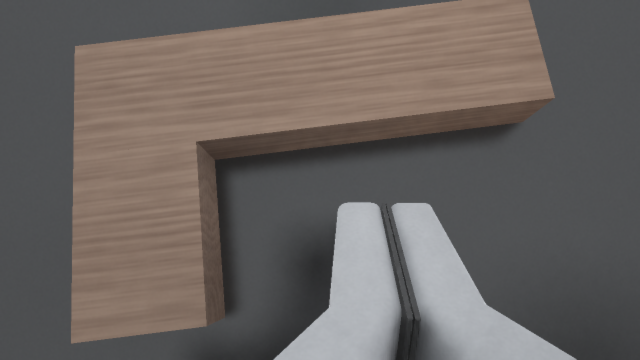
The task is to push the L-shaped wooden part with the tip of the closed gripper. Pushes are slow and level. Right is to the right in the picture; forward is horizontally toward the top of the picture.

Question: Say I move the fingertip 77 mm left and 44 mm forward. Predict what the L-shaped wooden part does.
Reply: It slides, and turns clockwise by about 35° (seen from above).

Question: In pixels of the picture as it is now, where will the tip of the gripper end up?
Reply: (57, 62)

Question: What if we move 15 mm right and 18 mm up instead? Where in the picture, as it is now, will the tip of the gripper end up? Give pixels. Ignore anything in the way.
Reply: (484, 239)
